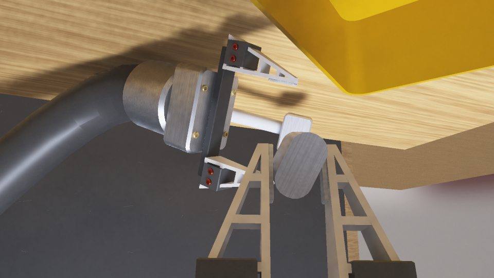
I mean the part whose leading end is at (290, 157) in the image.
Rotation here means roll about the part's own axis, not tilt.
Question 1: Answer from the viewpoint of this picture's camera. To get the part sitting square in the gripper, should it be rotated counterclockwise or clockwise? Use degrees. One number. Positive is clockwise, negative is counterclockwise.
-25.5
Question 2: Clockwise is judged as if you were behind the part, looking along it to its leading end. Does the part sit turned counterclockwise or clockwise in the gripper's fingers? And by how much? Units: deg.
25.5 degrees clockwise
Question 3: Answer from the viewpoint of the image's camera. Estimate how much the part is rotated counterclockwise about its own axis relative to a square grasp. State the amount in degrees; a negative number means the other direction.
-25.5
